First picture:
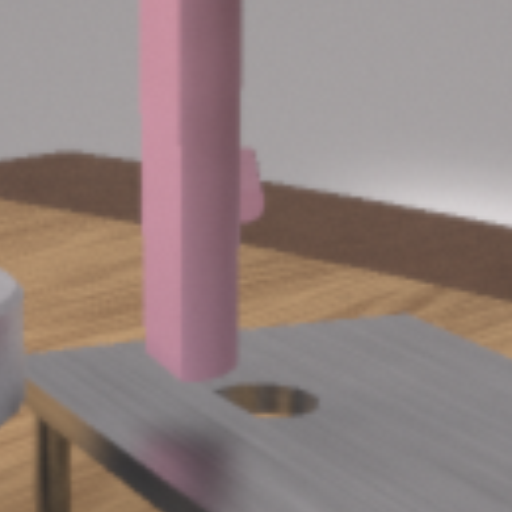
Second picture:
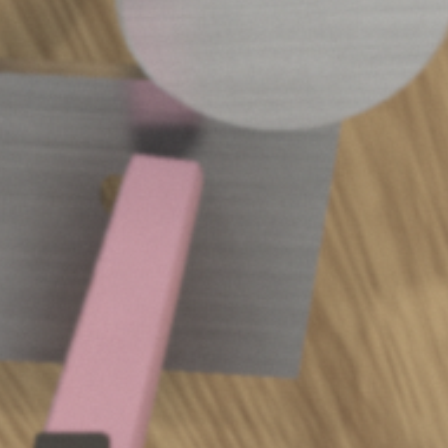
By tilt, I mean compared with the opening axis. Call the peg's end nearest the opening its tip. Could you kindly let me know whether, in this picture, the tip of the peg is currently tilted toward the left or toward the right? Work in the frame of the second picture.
The tip is tilted toward the right.

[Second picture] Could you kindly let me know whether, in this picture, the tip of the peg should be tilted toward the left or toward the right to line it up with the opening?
The tip should be tilted toward the left.

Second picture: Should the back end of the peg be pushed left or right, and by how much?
Right, 7.1°

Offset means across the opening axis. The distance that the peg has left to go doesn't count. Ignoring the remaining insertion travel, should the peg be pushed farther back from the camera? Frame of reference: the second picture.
Yes.

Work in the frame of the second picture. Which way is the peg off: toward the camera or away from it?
Toward the camera, 8.8 mm.

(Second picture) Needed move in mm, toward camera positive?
-8.8 mm

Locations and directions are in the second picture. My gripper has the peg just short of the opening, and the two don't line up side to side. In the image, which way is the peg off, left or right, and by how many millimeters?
Right, 3.6 mm

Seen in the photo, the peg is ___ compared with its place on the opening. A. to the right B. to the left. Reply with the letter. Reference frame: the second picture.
A

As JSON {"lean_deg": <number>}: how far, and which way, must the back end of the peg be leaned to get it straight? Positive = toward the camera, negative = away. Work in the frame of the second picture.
{"lean_deg": -6.2}

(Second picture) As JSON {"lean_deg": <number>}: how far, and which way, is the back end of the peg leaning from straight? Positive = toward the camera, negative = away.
{"lean_deg": 6.2}
